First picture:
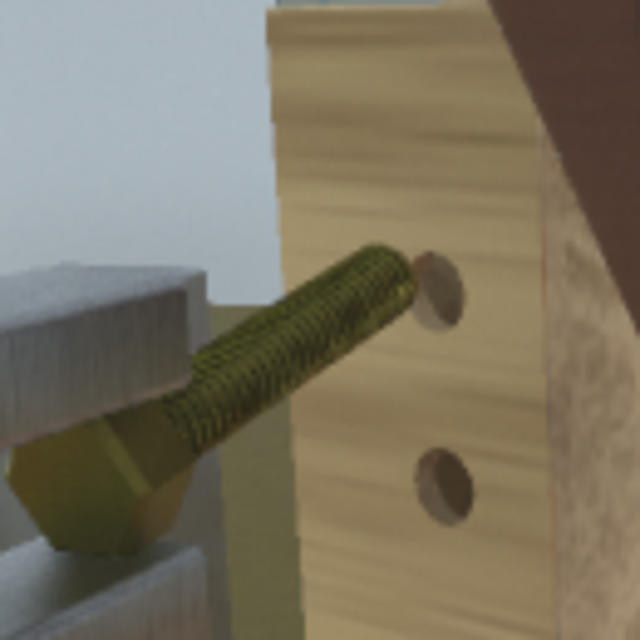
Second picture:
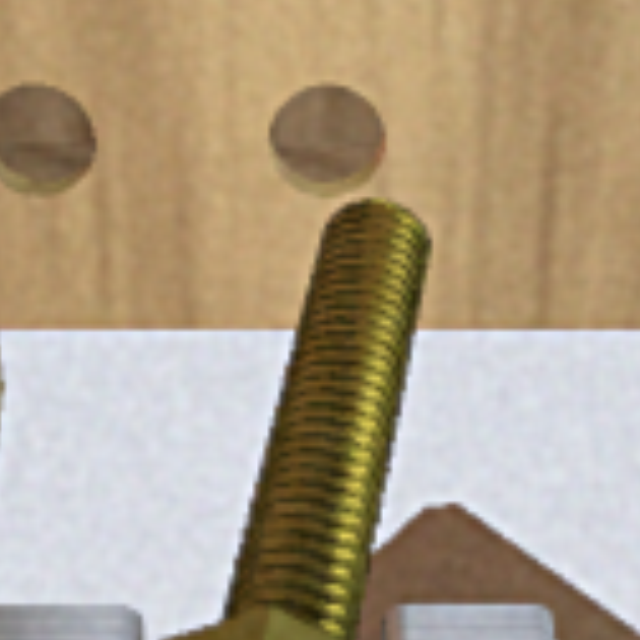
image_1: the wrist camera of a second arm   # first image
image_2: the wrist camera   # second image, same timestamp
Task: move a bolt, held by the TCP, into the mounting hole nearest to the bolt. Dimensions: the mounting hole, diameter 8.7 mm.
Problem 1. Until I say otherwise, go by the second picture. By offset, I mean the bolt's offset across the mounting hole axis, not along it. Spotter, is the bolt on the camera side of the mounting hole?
No
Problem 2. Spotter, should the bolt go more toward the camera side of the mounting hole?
Yes
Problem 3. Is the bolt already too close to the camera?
No
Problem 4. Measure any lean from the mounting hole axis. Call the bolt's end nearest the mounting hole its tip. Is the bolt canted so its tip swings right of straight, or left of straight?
Right
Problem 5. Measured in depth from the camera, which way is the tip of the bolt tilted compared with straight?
Toward the camera
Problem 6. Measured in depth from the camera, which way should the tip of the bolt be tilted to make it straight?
Away from the camera
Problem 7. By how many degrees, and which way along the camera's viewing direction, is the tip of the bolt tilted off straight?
14° toward the camera
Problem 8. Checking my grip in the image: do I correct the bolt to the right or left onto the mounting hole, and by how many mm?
Left, 3.2 mm
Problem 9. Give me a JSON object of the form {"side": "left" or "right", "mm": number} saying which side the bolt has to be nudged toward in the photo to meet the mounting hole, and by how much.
{"side": "left", "mm": 3.2}
